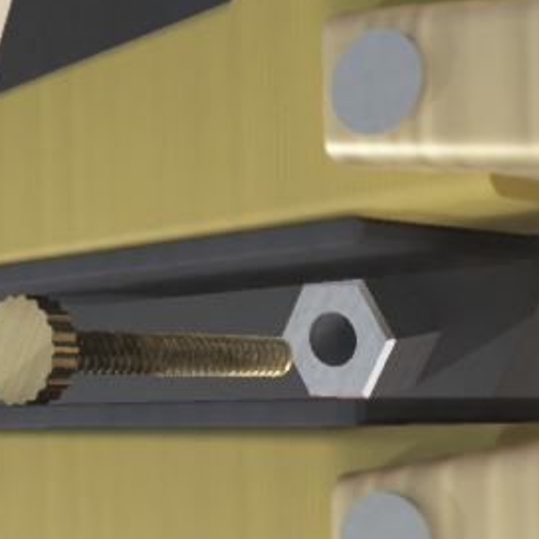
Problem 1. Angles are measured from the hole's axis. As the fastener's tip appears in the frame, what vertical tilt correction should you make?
Tip tilted up
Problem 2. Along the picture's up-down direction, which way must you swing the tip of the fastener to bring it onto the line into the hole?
Upward
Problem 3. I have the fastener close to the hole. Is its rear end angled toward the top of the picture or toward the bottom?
Top
